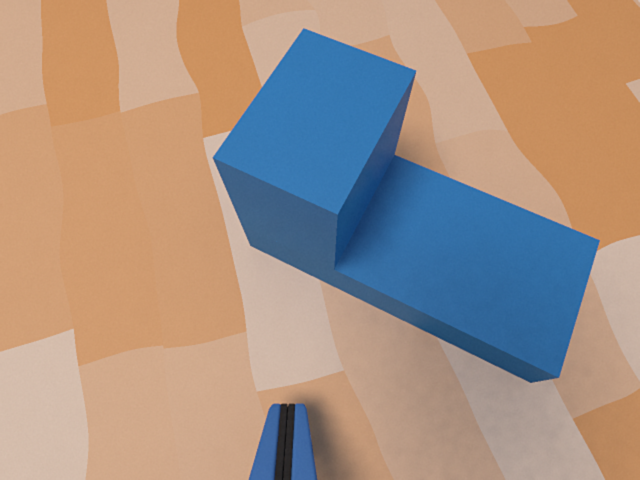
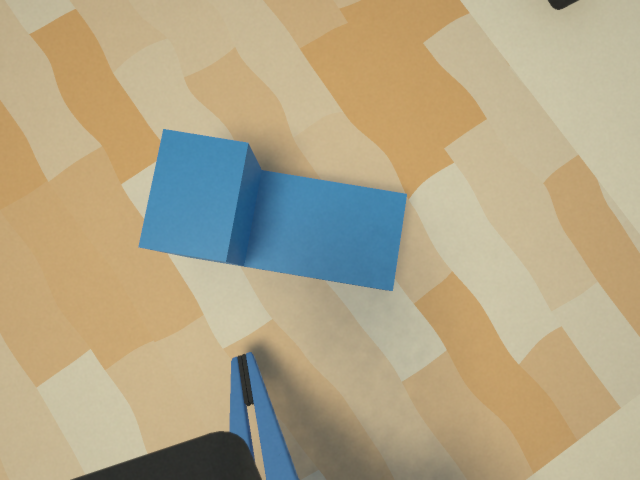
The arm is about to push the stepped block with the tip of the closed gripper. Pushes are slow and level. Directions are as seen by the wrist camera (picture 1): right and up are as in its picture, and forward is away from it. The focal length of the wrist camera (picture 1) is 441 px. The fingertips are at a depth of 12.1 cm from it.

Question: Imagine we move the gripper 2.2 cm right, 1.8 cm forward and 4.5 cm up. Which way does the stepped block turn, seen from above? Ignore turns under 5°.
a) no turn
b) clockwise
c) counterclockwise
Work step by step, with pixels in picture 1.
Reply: The push goes from [288, 407] to [361, 243].
In picture 1, it goes mostly up.
The center of mass is at [378, 210]. Projected to the push's height, it's at [376, 220].
The push's line passes through the center of mass.
Pushing up, through the center of mass, slides it with almost no turn.
Answer: a
